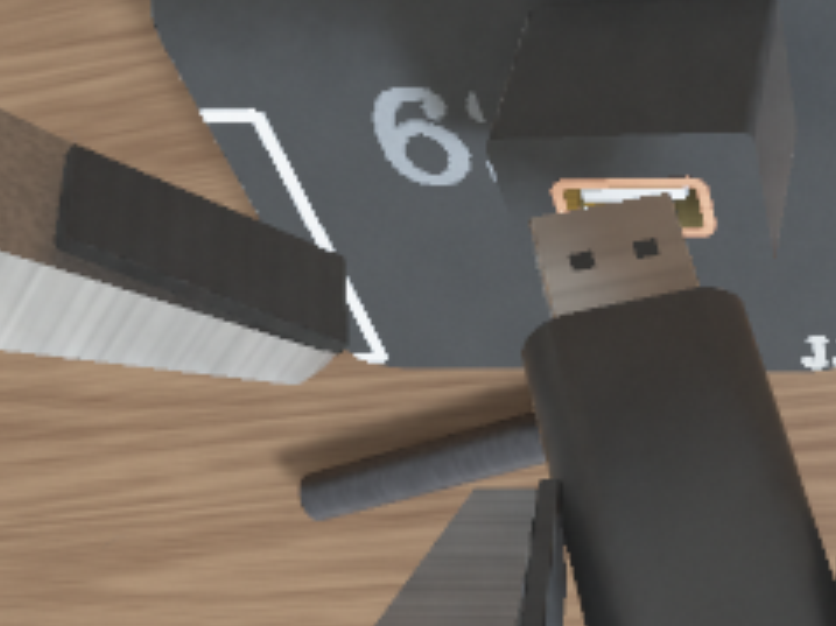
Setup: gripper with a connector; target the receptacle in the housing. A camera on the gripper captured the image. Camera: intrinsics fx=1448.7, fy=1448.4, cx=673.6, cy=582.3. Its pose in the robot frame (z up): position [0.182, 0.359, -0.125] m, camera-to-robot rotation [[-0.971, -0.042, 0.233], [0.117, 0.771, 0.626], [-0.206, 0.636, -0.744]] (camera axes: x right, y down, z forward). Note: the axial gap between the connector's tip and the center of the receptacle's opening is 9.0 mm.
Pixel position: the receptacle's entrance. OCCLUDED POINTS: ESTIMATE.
(633, 208)

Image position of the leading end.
(600, 221)

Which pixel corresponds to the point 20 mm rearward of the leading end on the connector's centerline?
(655, 413)

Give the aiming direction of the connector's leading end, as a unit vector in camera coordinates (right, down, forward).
[-0.24, -0.86, 0.45]

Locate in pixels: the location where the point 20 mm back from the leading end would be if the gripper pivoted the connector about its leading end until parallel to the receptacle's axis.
(552, 407)

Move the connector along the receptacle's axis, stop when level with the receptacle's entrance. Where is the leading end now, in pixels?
(619, 147)

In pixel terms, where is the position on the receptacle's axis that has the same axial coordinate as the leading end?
(615, 280)

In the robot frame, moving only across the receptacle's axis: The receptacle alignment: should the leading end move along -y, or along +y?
+y

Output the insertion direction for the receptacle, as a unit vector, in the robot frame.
[0.00, -0.32, -0.95]

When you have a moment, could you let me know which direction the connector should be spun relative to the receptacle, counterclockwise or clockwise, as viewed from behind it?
Counterclockwise

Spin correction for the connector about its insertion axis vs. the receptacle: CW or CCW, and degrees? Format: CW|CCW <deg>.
CCW 9

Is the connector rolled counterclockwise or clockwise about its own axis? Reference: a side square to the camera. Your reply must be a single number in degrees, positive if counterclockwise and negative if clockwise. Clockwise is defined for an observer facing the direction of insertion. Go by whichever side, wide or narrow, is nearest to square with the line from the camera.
-7

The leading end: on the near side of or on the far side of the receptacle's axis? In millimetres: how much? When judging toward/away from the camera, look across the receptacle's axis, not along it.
7 mm to the near side

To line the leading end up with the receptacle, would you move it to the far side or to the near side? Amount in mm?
7 mm to the far side

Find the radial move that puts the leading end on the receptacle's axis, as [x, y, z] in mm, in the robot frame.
[0.2, 6.8, -2.2]

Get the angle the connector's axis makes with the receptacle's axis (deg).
23
